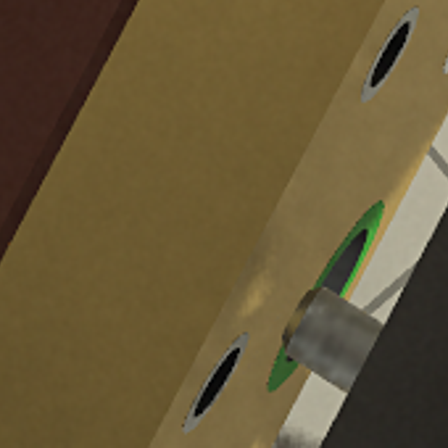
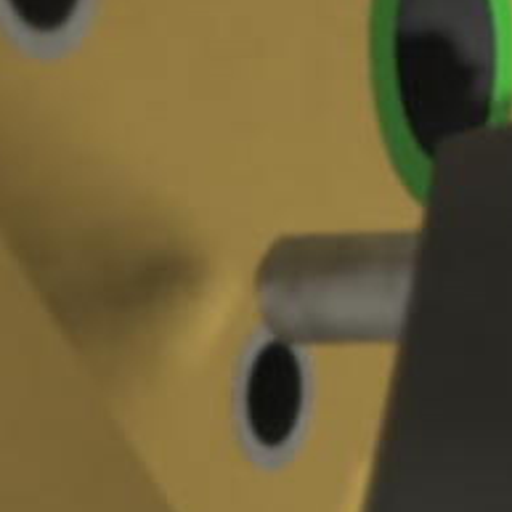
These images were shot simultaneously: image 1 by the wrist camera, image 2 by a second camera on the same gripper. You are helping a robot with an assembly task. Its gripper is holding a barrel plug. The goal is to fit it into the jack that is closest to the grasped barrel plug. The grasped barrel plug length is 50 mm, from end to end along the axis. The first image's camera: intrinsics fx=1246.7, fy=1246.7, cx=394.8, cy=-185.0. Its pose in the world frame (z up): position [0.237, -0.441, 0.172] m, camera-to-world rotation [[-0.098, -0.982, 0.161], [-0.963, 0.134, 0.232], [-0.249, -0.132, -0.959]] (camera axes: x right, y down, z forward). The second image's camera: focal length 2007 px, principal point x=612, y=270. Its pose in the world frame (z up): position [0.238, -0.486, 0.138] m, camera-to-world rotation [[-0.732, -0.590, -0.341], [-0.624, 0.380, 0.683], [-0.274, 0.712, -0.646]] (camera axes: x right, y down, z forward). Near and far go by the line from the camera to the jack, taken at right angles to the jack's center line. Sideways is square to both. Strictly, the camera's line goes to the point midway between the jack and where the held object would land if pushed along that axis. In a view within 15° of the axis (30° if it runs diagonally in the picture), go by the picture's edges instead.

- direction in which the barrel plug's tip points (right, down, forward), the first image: [-0.86, -0.46, 0.21]
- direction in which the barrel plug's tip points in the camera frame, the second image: [-0.95, 0.03, 0.32]
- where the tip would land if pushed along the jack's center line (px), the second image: x=223, y=288
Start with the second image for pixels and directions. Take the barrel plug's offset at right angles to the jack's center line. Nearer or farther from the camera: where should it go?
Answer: farther
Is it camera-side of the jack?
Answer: Yes.
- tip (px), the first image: x=295, y=313
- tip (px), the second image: x=272, y=290
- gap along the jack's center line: 3 mm
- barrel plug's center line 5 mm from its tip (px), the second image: x=363, y=287
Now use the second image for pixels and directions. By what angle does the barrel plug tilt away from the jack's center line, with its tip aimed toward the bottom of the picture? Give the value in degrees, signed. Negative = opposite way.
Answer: 3.1
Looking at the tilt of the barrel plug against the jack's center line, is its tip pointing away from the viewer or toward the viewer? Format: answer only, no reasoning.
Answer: toward
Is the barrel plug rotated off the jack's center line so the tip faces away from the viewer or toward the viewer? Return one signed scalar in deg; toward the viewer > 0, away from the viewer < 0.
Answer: 2.8
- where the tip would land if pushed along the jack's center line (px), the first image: x=264, y=293
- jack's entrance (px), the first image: x=216, y=381
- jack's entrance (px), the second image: x=274, y=393
